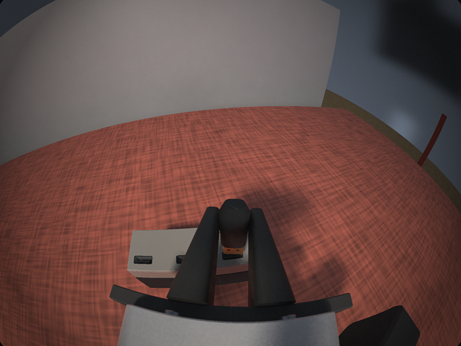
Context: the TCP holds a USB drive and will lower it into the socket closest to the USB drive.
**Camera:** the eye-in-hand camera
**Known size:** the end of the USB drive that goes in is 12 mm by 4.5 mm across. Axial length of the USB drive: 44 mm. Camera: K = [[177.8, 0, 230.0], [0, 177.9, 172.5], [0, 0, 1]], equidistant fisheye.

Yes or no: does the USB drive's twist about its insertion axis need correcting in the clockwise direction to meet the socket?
No
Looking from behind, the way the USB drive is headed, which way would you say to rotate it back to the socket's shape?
Counterclockwise.
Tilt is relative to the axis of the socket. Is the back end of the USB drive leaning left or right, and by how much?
Left, 3.3°
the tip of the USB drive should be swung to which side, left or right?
left
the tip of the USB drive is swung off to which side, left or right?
right
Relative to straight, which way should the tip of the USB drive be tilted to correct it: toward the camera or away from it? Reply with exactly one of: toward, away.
away
